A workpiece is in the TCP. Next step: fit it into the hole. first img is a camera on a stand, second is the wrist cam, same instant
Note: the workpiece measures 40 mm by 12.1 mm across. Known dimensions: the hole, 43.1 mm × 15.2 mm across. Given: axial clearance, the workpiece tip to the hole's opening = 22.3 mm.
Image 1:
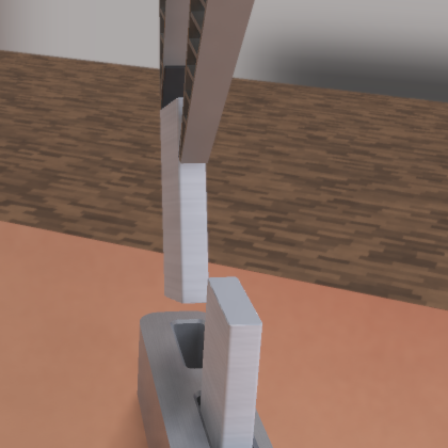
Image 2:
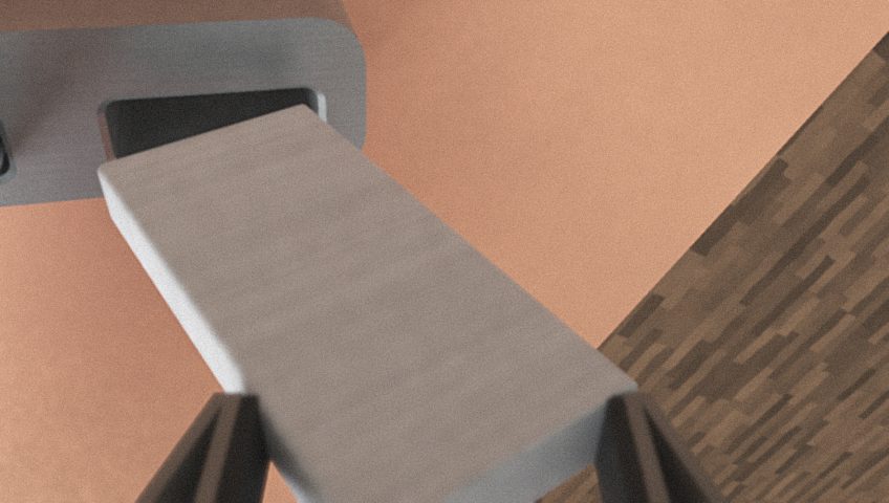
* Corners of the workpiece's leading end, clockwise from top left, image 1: (163, 296), (189, 294), (209, 302), (181, 303)
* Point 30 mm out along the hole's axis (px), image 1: (199, 282)
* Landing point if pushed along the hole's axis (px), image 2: (208, 104)
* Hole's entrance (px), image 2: (217, 129)
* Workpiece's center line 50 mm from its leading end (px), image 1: (182, 187)
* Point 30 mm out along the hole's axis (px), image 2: (224, 208)
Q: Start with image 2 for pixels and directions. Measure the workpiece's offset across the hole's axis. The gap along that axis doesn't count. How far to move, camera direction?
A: 5.8 mm away from the camera.
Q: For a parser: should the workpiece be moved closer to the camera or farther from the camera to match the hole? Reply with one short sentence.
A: It should be moved farther from the camera.
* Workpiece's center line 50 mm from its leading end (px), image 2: (349, 310)
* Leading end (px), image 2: (213, 160)
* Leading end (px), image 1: (185, 299)
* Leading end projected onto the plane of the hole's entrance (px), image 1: (183, 344)
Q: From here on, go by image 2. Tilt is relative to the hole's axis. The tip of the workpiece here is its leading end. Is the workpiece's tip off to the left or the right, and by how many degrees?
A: The left, 21°
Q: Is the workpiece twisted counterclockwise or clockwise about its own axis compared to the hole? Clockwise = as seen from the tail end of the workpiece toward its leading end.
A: Counterclockwise
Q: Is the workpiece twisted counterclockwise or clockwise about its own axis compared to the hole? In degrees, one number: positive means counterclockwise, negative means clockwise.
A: 3
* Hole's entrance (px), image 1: (195, 342)
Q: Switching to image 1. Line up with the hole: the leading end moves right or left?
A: Right
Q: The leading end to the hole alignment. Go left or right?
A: Right
